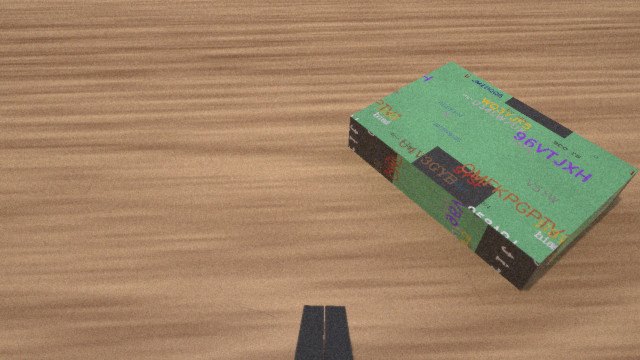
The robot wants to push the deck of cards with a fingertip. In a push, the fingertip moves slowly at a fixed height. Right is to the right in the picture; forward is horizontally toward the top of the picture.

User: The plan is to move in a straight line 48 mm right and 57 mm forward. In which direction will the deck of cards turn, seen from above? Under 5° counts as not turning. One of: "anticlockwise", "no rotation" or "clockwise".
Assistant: no rotation
